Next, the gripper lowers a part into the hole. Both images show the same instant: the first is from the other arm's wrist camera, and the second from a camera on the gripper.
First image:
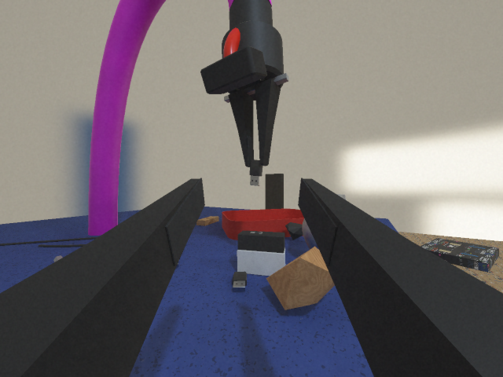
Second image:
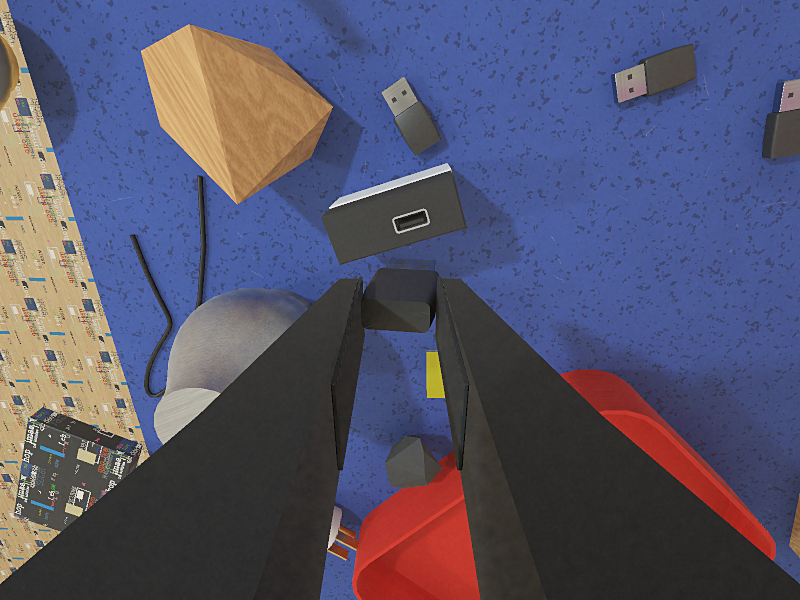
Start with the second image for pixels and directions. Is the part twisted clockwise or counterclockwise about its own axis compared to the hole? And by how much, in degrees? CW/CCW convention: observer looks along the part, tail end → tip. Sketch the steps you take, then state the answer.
Across its tip, its midline runs from (391, 266) to (436, 268)
Matched to the hole, that would run from (392, 272) to (435, 261)
So it's rolled about 18° clockwise
=> 18° clockwise

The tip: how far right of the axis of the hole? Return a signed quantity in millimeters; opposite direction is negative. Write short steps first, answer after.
Tip at (413, 267), hole at (411, 221)
Gap along the axis ≈ 57.8 mm
Pushed straight in, it lands at (415, 220)
Its miss has a component of 4.5 px right
Scale that way ≈ 2.54 px/mm
Offset = 4.5 / 2.54 = 1.8 mm
=> 1.8

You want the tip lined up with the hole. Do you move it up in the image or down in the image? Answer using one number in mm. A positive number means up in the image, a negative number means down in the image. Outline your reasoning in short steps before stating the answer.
Tip at (413, 267), hole at (411, 221)
Gap along the axis ≈ 57.8 mm
Pushed straight in, it lands at (415, 220)
Its miss has a component of 1.1 px up in the image
Scale that way ≈ 2.53 px/mm
Offset = 1.1 / 2.53 = 0.4 mm
=> -0.4

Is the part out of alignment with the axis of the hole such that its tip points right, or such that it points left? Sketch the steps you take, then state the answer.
Tip at (413, 267)
30 mm back along its center line: (395, 314)
If it were straight, that would be at (411, 316)
The difference has a component of 15.6 px left
At about 5.07 px/mm, that's 15.6 / 5.07 = 3.1 mm
Its tail end leans asin(3.1 / 30) = 6° that way, so its tip points right
=> Right
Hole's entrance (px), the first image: (256, 232)
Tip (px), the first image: (254, 185)
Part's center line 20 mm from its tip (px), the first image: (256, 169)
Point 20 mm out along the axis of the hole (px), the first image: (256, 216)
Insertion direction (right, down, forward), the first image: [0.00, 1.00, 0.01]
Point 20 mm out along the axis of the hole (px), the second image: (409, 233)
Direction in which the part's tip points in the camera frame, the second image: [0.15, -0.38, 0.91]
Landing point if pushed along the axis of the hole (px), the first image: (255, 232)
